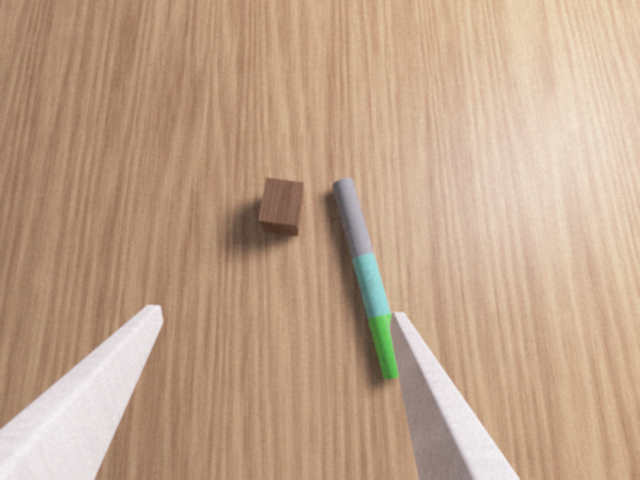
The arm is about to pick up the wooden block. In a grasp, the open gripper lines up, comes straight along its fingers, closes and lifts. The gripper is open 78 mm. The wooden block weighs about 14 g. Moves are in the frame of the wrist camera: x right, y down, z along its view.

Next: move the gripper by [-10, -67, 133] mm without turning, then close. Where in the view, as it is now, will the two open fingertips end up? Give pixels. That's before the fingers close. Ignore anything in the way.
[230, 180] and [340, 185]

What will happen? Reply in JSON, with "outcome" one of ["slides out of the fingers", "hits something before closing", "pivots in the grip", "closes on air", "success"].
{"outcome": "success"}

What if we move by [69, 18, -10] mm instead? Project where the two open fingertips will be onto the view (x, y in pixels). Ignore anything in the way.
[370, 379] and [614, 385]

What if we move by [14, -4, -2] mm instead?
[201, 302] and [434, 309]

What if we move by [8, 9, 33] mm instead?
[213, 319] and [393, 324]

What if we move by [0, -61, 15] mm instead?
[179, 146] and [382, 155]
